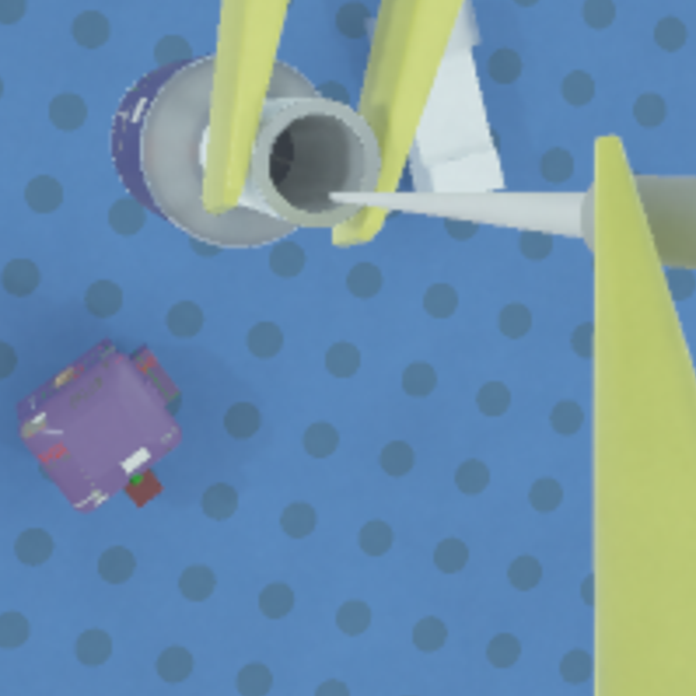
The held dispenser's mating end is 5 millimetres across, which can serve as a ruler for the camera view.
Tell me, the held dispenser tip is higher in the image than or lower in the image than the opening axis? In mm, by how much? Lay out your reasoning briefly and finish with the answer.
Tip at x=333, y=196, opening at x=317, y=163
Gap along the axis ≈ 3.1 mm
Pushed straight in, it lands at x=328, y=194
Its miss has a component of 31.6 px toward the bottom of the picture
Scale that way ≈ 7.73 px/mm
Offset = 31.6 / 7.73 = 4.1 mm
Final answer: Lower, 4.1 mm
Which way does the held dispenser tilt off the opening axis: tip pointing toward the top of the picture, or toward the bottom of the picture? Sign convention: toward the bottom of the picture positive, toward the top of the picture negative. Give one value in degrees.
0
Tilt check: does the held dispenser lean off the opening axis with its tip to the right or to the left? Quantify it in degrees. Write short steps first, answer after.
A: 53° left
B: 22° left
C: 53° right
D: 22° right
Tip at x=333, y=196
50 mm back along its center line: x=606, y=216
If it were straight, that would be at x=440, y=224
The difference has a component of 177.3 px to the right
At about 9.52 px/mm, that's 177.3 / 9.52 = 18.6 mm
Its back end leans asin(18.6 / 50) = 22° that way, so its tip points to the left
Final answer: B
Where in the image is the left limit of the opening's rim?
x=268, y=163
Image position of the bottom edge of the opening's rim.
x=317, y=213
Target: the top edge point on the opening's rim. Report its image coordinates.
x=317, y=113
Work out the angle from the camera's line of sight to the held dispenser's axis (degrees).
34°
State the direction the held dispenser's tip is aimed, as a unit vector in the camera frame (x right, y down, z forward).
[-0.55, -0.01, 0.83]
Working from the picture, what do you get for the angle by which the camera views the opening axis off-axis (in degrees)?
12°
